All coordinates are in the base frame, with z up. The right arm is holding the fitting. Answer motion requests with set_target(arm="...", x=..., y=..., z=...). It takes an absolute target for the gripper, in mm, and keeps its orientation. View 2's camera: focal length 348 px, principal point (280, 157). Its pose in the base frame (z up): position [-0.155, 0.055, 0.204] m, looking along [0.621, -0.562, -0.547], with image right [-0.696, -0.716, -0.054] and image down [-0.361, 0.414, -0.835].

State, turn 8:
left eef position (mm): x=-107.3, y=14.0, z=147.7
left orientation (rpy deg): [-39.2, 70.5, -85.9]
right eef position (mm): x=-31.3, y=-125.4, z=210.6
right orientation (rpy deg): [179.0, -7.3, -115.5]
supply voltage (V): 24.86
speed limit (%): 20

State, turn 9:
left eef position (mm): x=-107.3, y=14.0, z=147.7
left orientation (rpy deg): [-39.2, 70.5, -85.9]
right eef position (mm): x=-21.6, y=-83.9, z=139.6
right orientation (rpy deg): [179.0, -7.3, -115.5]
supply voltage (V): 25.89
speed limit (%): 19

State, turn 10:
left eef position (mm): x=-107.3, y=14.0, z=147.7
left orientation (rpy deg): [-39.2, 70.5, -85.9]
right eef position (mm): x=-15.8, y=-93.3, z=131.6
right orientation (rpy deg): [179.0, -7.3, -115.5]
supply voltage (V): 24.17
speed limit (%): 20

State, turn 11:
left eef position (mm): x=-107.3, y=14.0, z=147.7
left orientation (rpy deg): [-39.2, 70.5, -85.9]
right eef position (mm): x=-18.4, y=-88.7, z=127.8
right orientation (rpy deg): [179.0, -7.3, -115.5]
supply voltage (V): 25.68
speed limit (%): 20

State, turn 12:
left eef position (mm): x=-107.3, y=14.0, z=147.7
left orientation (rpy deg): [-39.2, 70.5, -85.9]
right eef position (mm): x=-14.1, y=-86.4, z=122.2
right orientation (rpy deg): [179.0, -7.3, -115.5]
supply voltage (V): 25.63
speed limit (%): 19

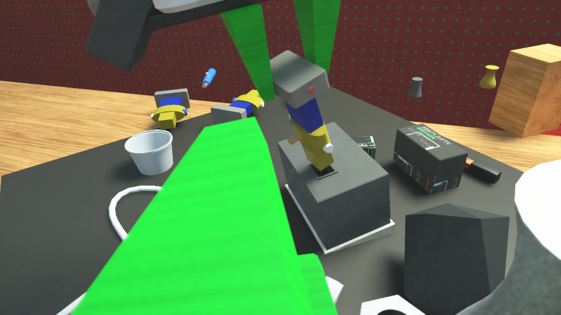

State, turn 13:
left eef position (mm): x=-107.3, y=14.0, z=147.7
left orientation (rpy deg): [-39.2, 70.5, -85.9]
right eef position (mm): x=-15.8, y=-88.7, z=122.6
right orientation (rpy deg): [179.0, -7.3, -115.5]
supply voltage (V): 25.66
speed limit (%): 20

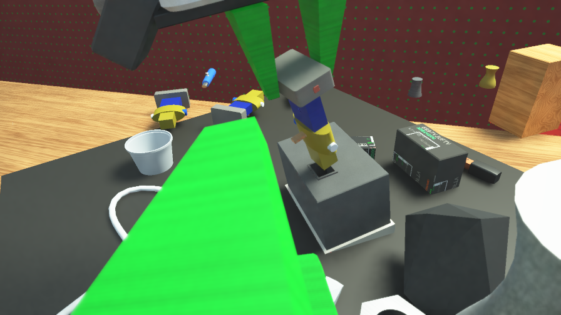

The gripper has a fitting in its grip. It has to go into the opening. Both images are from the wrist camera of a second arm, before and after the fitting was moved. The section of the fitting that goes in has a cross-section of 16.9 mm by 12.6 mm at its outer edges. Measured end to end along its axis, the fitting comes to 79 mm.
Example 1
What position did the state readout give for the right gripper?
x=-15.8, y=-88.7, z=122.6
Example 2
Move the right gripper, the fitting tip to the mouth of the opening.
set_target(arm="right", x=-15.1, y=-86.9, z=116.3)
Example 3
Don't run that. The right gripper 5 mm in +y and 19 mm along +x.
set_target(arm="right", x=3.2, y=-83.7, z=122.6)
